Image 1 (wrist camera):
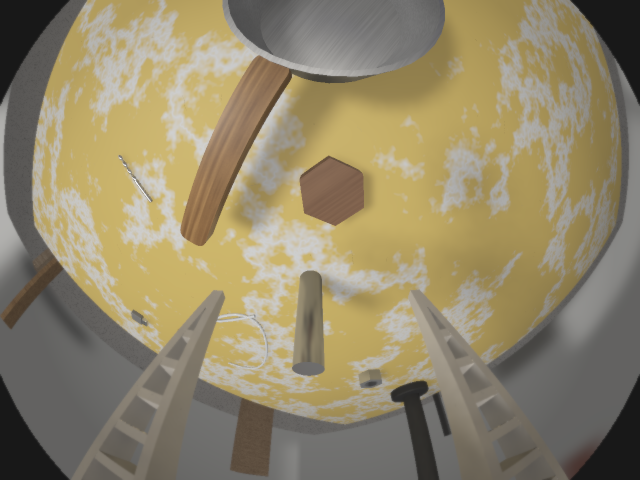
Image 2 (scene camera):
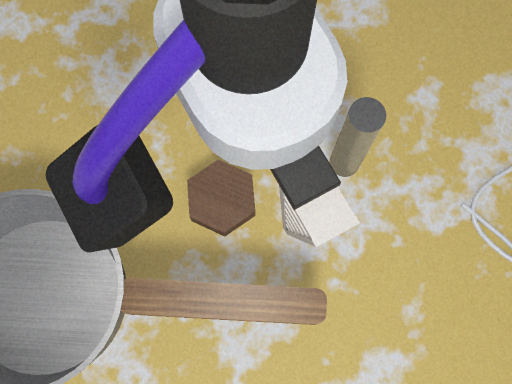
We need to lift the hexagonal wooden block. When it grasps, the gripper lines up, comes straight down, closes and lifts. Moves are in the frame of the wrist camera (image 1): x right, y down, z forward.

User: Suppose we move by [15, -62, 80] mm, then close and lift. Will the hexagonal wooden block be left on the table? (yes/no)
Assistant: no

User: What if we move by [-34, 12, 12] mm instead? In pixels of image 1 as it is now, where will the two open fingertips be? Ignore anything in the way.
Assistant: [182, 305] and [332, 314]

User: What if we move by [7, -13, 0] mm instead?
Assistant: [238, 266] and [424, 264]

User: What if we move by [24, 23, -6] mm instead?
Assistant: [276, 351] and [452, 337]

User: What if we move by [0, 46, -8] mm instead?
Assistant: [230, 388] and [403, 387]

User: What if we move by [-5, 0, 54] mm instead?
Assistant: [250, 275] and [370, 275]

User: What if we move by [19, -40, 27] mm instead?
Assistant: [276, 210] and [421, 212]

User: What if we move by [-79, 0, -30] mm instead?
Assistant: [78, 287] and [196, 315]

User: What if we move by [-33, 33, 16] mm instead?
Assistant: [191, 336] and [331, 347]
